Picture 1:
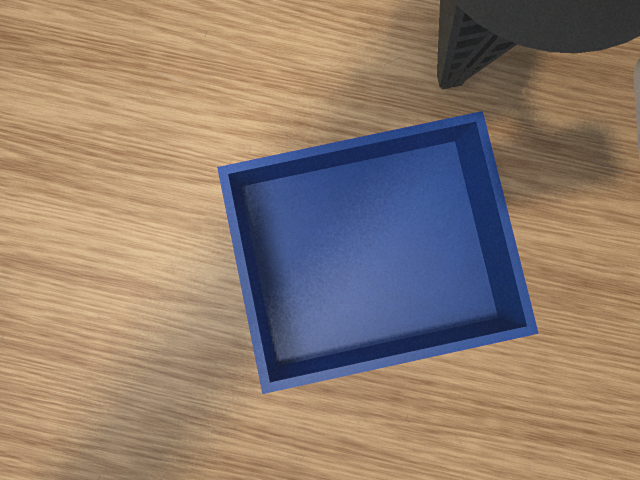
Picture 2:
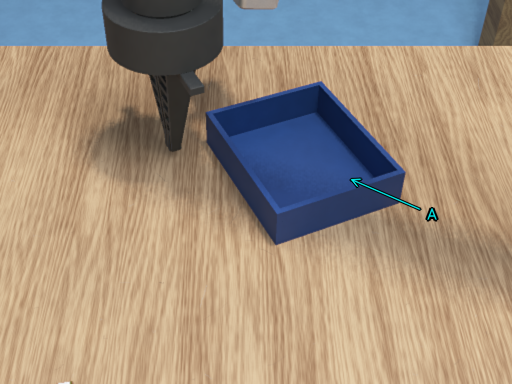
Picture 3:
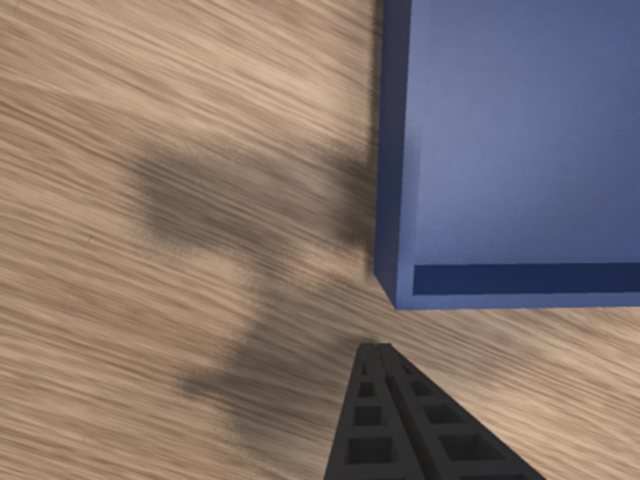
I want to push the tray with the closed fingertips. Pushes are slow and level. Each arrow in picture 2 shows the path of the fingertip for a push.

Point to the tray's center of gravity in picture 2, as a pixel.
[299, 161]
